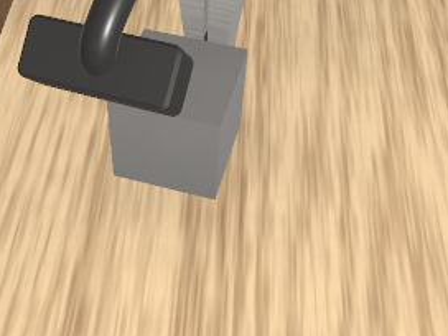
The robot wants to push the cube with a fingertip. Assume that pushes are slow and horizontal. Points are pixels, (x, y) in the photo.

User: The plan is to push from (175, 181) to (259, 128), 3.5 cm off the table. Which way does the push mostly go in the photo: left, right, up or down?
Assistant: right

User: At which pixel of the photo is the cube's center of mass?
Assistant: (179, 113)

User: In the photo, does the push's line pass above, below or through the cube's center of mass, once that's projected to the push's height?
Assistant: Below it

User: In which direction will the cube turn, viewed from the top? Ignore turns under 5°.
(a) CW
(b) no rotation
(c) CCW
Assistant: c
